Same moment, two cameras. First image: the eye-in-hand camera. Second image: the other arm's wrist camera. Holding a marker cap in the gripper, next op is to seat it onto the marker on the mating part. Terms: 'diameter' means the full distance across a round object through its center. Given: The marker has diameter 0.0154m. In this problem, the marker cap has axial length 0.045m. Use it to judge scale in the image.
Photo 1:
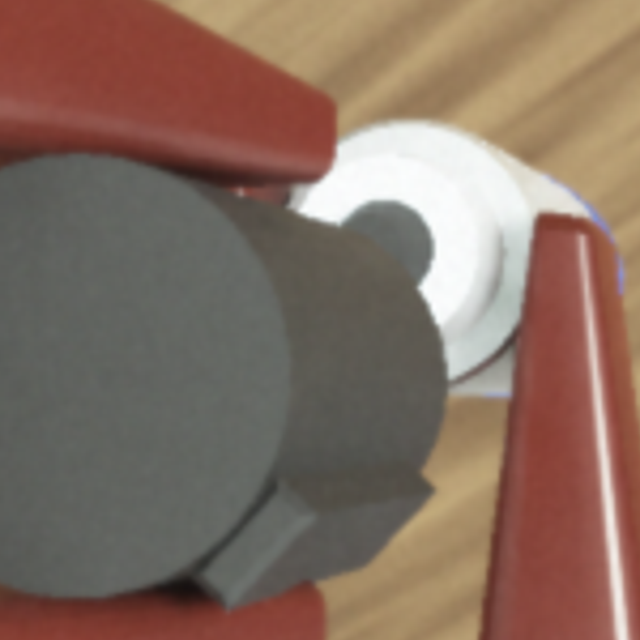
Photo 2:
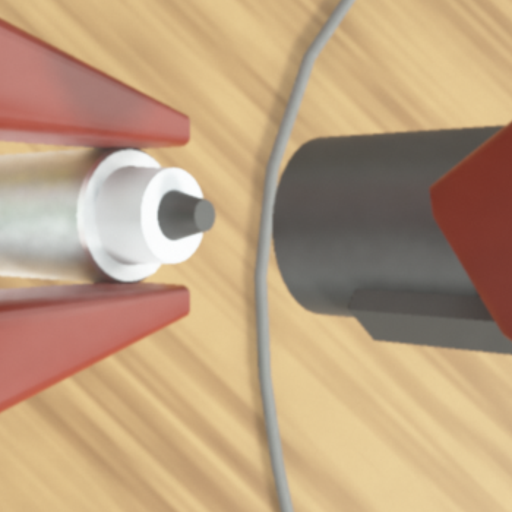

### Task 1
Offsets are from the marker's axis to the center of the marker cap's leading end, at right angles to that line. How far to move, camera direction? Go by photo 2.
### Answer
9.7 mm away from the camera.
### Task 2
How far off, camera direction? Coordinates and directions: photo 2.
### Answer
9.7 mm too close to the camera.
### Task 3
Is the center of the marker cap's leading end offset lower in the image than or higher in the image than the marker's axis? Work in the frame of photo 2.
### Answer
Lower
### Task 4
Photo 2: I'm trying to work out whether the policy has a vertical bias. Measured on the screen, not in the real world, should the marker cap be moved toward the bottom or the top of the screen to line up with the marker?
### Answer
Top
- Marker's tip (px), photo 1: (368, 245)
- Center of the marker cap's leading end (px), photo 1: (285, 380)
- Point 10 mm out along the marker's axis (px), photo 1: (340, 237)
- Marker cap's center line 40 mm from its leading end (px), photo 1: (102, 375)
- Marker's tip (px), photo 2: (205, 215)
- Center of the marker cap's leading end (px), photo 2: (323, 225)
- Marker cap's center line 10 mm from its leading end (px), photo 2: (401, 226)
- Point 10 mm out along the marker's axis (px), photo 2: (261, 215)
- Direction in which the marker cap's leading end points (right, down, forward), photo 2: [-0.72, 0.02, 0.69]
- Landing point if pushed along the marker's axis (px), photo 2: (158, 223)
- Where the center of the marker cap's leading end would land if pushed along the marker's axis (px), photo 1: (366, 382)
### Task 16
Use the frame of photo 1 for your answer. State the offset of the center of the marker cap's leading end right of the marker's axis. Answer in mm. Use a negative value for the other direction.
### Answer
-0.2
